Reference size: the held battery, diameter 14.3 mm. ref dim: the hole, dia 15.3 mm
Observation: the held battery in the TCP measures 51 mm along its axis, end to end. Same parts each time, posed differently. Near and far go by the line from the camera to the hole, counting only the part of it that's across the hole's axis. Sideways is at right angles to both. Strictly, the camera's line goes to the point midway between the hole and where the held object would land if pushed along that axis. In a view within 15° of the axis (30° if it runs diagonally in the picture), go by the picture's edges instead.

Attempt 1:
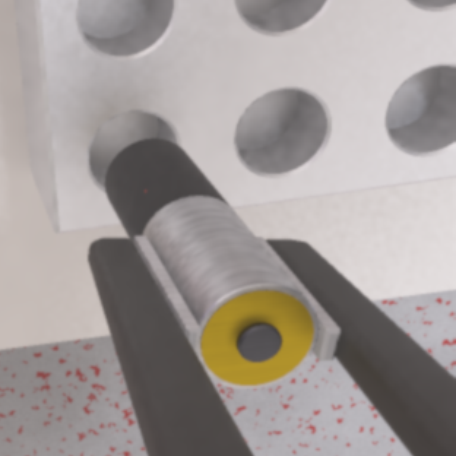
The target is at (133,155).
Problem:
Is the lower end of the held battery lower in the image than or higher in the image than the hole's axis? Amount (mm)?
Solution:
0 mm

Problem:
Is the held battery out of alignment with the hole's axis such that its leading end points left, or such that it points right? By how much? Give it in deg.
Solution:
0°

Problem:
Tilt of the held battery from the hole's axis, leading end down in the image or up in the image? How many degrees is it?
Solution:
0°

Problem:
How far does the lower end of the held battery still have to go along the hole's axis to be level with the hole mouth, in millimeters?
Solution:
11 mm

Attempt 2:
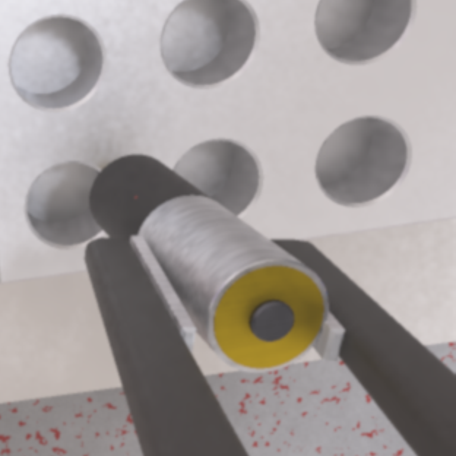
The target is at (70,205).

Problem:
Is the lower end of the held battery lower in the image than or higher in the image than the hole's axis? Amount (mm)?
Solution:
higher, 5 mm

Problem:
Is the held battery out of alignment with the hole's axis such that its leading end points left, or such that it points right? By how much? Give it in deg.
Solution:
left, 4°

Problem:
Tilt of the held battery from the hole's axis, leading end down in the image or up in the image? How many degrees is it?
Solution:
down, 1°

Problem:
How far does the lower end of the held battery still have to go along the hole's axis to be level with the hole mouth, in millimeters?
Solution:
11 mm

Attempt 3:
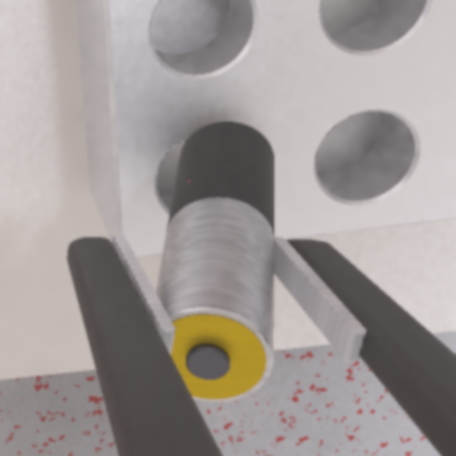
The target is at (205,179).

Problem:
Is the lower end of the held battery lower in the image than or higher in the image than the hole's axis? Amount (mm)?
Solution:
higher, 4 mm

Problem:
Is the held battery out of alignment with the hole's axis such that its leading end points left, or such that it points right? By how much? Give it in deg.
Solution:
right, 17°

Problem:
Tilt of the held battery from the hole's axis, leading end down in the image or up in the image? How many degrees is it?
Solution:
up, 9°

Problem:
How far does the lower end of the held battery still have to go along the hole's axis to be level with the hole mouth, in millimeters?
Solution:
3 mm

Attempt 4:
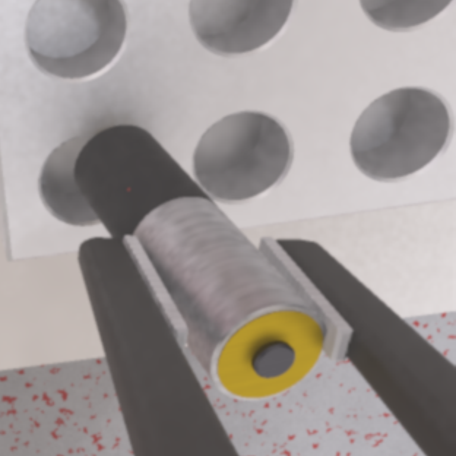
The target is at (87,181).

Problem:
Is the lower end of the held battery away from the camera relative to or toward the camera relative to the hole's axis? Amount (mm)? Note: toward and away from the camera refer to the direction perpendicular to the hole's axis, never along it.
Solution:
toward, 1 mm

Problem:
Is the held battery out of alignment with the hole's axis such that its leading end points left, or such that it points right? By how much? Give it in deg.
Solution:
left, 4°

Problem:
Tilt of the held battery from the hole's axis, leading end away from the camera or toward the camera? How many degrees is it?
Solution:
toward, 10°

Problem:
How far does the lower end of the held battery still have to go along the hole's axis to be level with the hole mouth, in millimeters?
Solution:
3 mm
